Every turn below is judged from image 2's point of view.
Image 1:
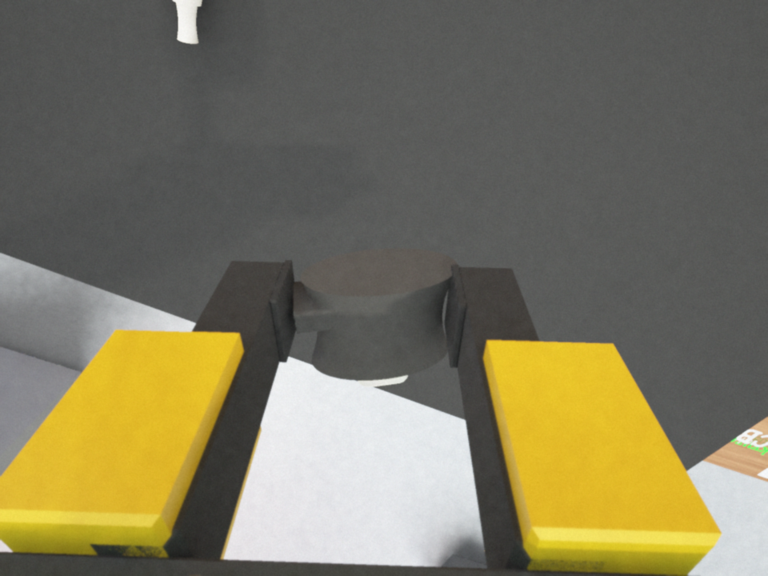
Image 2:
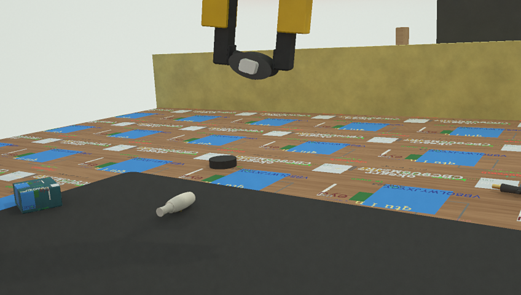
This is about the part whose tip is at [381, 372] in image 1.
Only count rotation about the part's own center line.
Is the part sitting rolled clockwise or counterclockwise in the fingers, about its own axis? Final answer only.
Clockwise
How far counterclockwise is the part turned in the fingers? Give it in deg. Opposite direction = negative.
-12
